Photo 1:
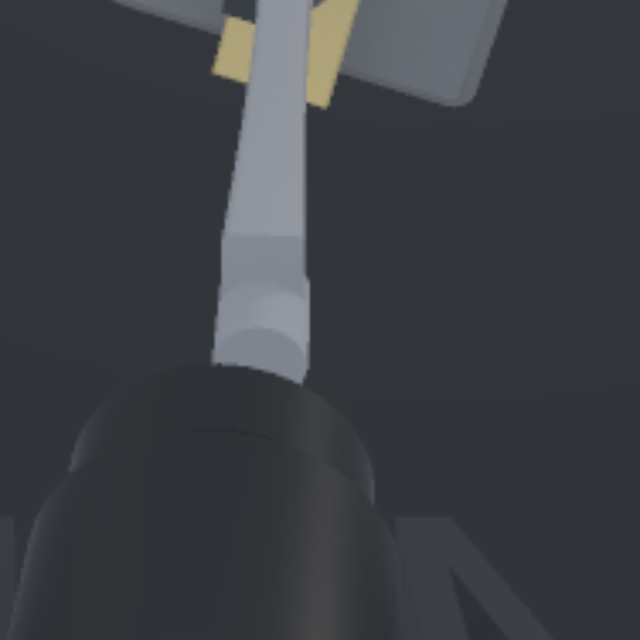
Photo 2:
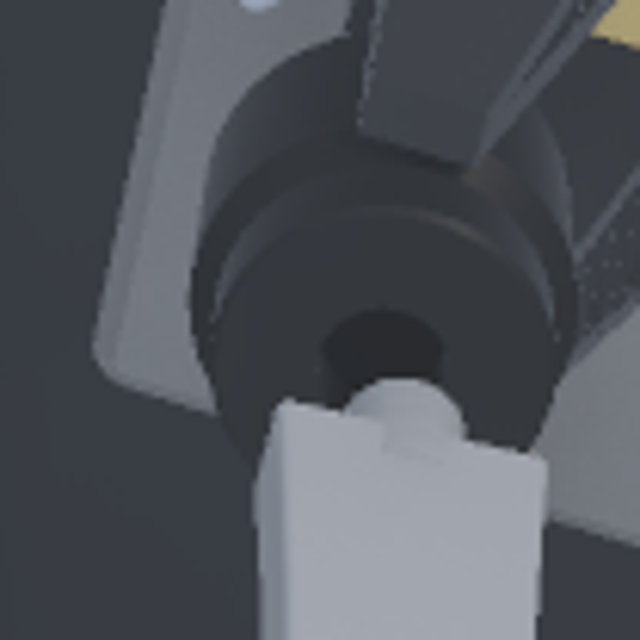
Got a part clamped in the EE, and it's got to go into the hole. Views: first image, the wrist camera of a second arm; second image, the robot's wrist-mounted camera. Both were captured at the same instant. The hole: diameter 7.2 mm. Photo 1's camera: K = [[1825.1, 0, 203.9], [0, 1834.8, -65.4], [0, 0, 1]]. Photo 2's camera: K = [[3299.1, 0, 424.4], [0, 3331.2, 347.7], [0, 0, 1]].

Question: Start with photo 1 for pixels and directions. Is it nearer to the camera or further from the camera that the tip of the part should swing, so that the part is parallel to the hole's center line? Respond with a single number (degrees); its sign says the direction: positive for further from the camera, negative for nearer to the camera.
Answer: 0.1
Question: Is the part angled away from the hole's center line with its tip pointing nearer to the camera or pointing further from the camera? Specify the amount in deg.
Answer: 0.1 degrees nearer
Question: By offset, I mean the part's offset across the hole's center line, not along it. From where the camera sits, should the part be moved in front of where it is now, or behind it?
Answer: behind
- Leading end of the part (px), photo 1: [260, 364]
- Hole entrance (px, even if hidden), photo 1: [222, 481]
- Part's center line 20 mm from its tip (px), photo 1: [272, 194]
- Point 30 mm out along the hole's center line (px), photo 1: [247, 203]
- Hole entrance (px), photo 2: [382, 370]
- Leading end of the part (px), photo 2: [401, 432]
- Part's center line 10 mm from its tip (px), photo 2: [400, 529]
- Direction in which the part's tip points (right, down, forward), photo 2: [0.00, -0.43, 0.90]
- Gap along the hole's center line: 10.4 mm
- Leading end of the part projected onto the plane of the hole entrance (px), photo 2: [402, 342]
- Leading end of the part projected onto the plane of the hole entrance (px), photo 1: [252, 474]
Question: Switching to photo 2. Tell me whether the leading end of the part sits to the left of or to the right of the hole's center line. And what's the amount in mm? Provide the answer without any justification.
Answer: 1.0 mm right
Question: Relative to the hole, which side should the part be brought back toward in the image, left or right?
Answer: Left
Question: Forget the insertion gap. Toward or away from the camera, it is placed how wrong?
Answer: Too much toward the camera
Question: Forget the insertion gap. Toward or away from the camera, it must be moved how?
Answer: Away from the camera
